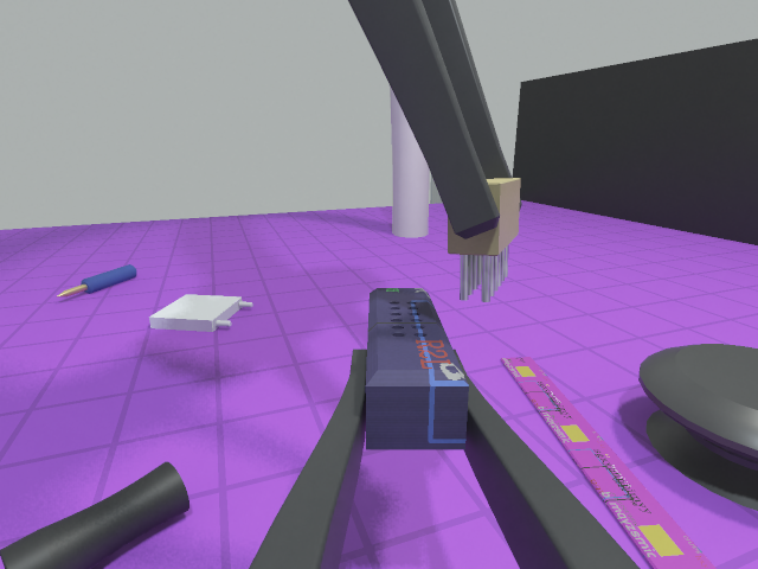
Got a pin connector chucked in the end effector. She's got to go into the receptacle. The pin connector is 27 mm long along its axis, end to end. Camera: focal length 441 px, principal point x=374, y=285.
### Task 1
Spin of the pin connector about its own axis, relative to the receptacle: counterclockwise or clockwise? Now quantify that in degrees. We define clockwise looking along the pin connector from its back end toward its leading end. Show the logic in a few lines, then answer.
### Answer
Across its leading end, its midline runs from x=472, y=285 to x=499, y=287
Matched to the receptacle, that would run from x=471, y=287 to x=499, y=286
So it's rolled about 25° clockwise
Final answer: 25° clockwise
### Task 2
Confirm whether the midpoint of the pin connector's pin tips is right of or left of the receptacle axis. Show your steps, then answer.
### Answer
Leading end at x=485, y=286, receptacle at x=405, y=316
Gap along the axis ≈ 7.9 mm
Pushed straight in, it lands at x=483, y=316
Its miss has a component of 77.9 px right
Scale that way ≈ 3.85 px/mm
Offset = 77.9 / 3.85 = 20.2 mm
Final answer: Right
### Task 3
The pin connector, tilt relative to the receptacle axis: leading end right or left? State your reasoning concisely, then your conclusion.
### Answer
Leading end at x=485, y=286
20 mm back along its center line: x=487, y=208
If it were straight, that would be at x=490, y=208
The difference has a component of 3.4 px left
At about 4.16 px/mm, that's 3.4 / 4.16 = 0.8 mm
Its back end leans asin(0.8 / 20) = 2° that way, so its leading end points right
Final answer: Right
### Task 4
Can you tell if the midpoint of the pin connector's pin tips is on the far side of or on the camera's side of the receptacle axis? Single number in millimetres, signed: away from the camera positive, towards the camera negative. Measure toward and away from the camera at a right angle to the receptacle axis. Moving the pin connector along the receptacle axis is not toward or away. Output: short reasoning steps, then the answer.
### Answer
Leading end at x=485, y=286, receptacle at x=405, y=316
Gap along the axis ≈ 7.9 mm
Pushed straight in, it lands at x=483, y=316
Its miss has a component of 4.5 px away from the camera
Scale that way ≈ 1.21 px/mm
Offset = 4.5 / 1.21 = 3.7 mm
Final answer: 3.7
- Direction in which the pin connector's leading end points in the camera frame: [0.04, 0.97, 0.25]
